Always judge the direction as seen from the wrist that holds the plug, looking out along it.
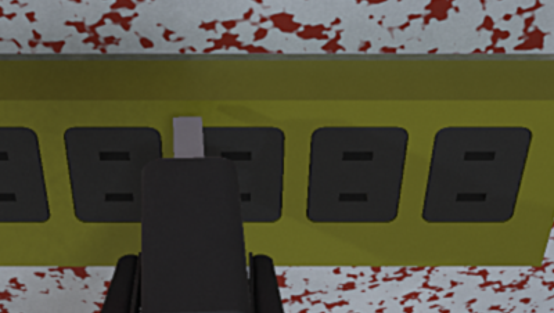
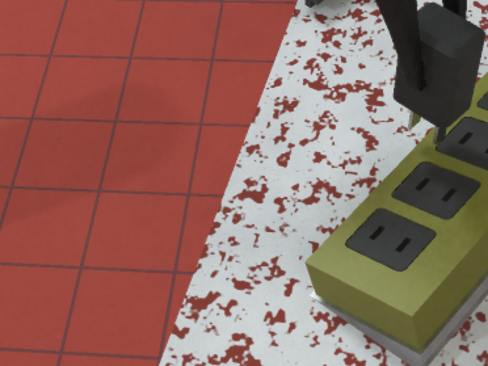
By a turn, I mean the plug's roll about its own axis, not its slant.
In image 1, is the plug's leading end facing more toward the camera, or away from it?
away
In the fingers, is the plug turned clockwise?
yes
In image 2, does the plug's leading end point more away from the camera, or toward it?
away
